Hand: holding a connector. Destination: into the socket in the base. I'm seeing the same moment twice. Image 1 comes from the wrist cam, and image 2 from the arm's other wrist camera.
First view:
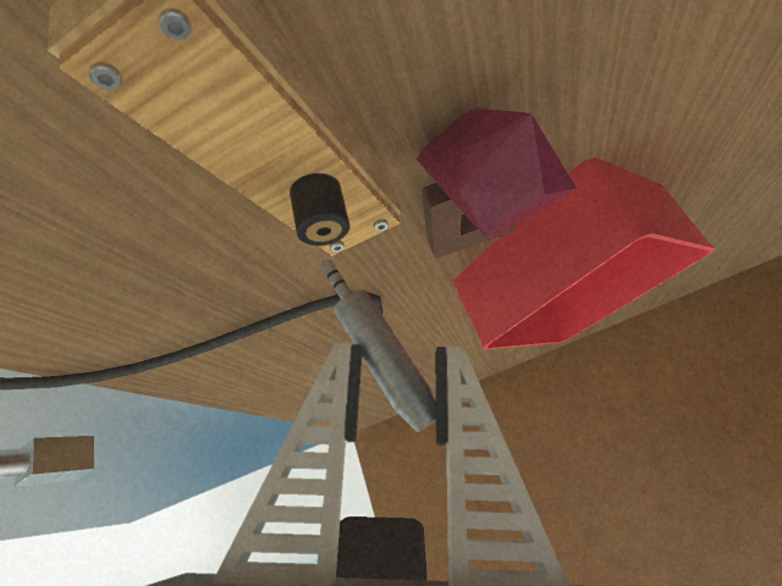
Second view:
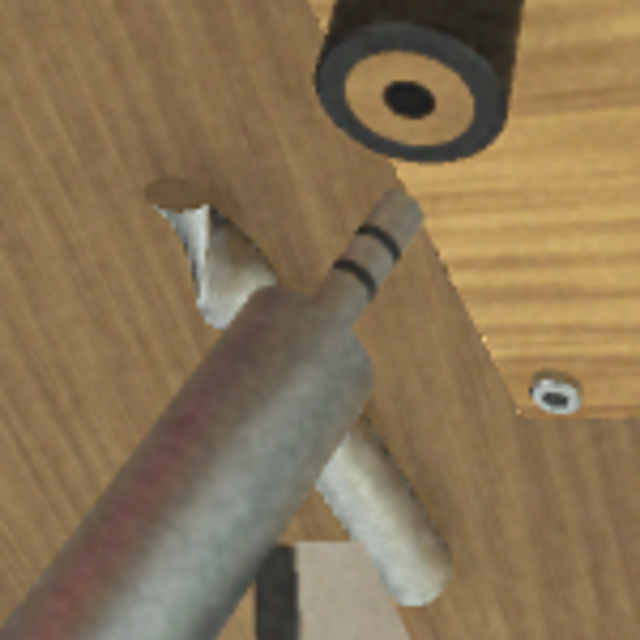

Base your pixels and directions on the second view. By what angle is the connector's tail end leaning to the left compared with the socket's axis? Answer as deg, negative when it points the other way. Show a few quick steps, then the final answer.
Tip at (406, 204)
30 mm back along its center line: (172, 543)
If it were straight, that would be at (322, 618)
The difference has a component of 164.1 px to the left
At about 17.34 px/mm, that's 164.1 / 17.34 = 9.5 mm
Its tail end leans asin(9.5 / 30) = 18° that way, so its tip points to the right
Answer: 18
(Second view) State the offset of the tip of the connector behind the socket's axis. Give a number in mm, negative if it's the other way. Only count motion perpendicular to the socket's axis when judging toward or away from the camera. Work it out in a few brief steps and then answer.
The second view: tip at (406, 204), socket at (409, 99)
The first view: tip at (325, 262), socket at (324, 231)
Let g be the gap along the axis, d the offset away from the second view's camera, and s the offset to the right in the second view
s ≈ 1.4 mm
In the second view it looks 7.4 mm out along the axis: 0.74 g + 0.67 d - 0.01 s = 7.4
In the first view it looks 8.4 mm out along the axis: 0.83 g - 0.56 d - 0.02 s = 8.4
Solving: g = 10.1 mm, d = -0.1 mm
Answer: -0.1
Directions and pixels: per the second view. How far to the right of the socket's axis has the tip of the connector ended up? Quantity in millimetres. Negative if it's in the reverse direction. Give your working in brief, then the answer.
Tip at (406, 204), socket at (409, 99)
Gap along the axis ≈ 10.1 mm
Pushed straight in, it lands at (426, 102)
Its miss has a component of 18.0 px to the right
Scale that way ≈ 12.98 px/mm
Offset = 18.0 / 12.98 = 1.4 mm
Answer: 1.4
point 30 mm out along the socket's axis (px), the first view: (343, 326)
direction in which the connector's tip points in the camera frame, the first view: [-0.54, -0.77, 0.36]
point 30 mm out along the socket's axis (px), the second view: (333, 450)
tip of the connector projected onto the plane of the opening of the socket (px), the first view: (319, 232)
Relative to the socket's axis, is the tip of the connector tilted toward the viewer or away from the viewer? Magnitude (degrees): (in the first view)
0 degrees
